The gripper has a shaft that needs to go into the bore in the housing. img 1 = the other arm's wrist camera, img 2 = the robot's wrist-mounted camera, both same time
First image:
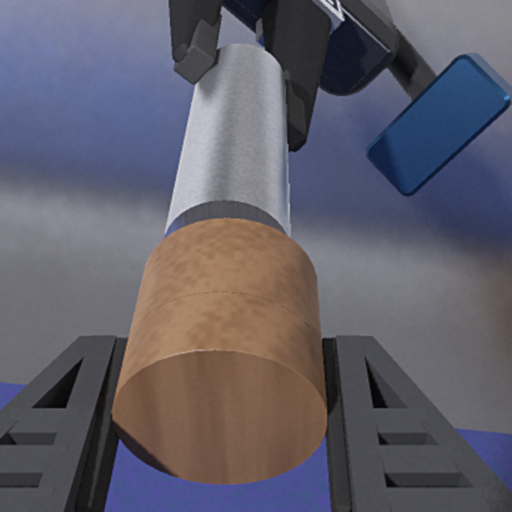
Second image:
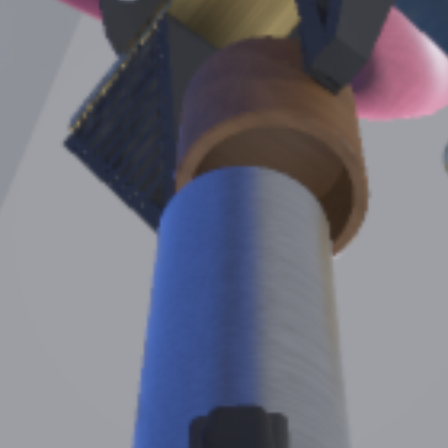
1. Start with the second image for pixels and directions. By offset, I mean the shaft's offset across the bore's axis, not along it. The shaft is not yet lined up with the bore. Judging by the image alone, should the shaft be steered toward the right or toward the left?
Toward the right
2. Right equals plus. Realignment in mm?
3 mm
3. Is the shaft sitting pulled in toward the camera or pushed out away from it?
Pulled in toward the camera, 1 mm.
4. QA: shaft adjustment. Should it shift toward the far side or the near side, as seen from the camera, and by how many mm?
Far side, 1 mm
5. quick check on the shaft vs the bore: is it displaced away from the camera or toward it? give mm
toward the camera, 1 mm
